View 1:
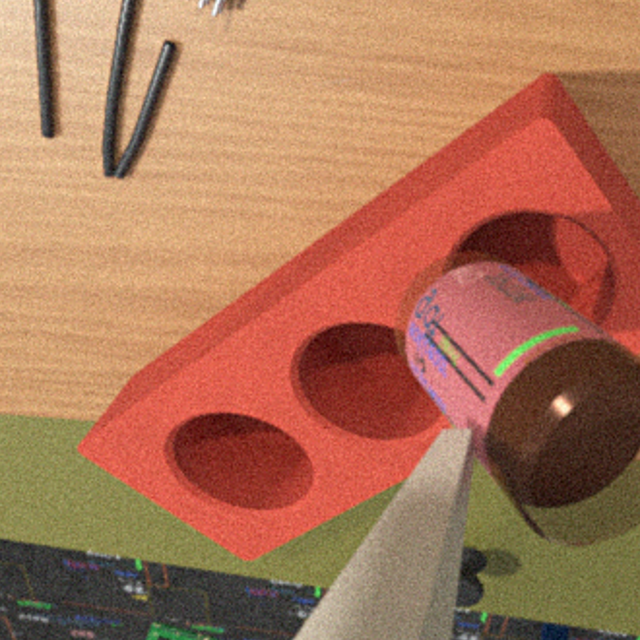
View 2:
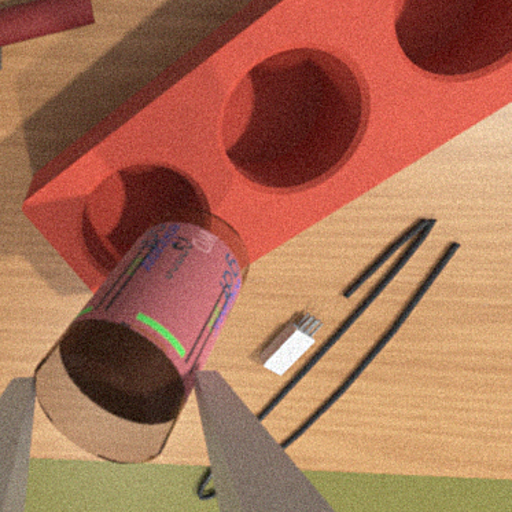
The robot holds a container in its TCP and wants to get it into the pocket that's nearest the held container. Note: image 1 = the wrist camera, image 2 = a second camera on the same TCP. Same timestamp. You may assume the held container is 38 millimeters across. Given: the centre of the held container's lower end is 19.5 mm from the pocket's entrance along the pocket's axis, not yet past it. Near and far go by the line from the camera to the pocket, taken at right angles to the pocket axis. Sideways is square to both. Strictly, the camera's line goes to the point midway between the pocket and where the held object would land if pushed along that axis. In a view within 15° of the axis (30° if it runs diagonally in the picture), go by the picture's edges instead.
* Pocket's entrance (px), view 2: (143, 226)
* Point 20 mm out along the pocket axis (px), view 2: (148, 248)

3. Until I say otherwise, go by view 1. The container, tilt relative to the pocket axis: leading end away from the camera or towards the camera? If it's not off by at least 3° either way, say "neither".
Away

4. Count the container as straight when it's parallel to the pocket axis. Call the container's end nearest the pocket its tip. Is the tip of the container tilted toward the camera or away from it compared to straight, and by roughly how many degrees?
Away from the camera, 16°

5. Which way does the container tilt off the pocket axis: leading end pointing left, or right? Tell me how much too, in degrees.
26° left

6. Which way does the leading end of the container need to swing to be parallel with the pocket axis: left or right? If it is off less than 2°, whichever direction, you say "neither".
Right
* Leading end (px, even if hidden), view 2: (196, 253)
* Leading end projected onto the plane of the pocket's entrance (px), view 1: (472, 282)
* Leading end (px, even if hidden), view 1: (463, 320)
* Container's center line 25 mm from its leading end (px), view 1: (500, 355)
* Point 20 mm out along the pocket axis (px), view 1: (528, 331)

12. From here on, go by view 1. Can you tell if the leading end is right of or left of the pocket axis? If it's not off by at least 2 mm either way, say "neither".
Left

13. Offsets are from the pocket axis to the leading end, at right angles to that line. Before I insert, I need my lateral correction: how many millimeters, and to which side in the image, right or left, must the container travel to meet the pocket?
17 mm, right
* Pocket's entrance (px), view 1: (532, 292)
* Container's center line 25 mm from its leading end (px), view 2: (169, 294)
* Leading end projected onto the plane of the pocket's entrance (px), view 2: (187, 232)

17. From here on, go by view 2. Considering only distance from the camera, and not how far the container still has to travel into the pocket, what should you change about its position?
Move it closer to the camera

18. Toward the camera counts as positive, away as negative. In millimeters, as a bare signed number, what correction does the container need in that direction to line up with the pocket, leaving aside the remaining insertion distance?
8
